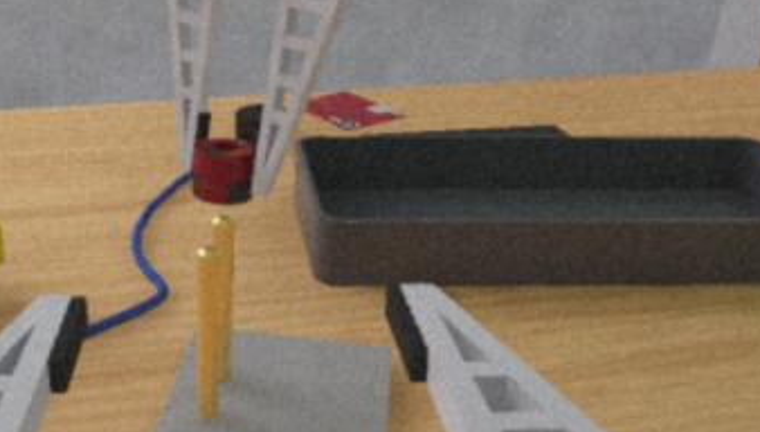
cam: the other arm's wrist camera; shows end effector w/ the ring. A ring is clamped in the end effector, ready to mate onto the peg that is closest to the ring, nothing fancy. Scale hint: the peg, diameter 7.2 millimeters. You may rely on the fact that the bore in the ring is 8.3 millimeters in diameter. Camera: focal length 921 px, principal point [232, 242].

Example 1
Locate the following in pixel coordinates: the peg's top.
[223, 217]
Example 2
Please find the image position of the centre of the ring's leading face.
[222, 195]
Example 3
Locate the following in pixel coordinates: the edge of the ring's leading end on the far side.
[222, 185]
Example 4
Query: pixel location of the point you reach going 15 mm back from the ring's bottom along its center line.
[225, 150]
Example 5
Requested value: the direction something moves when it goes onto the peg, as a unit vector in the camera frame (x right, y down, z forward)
[-0.02, 0.89, 0.46]
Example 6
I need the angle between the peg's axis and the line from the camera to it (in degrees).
64°
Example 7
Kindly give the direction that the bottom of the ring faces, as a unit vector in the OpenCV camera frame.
[-0.07, 0.92, 0.38]
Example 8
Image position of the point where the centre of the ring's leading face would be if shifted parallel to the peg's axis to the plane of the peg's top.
[222, 213]
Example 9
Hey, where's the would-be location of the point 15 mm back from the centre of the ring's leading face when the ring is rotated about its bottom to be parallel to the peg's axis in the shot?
[223, 151]
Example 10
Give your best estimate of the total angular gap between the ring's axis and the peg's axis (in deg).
5°
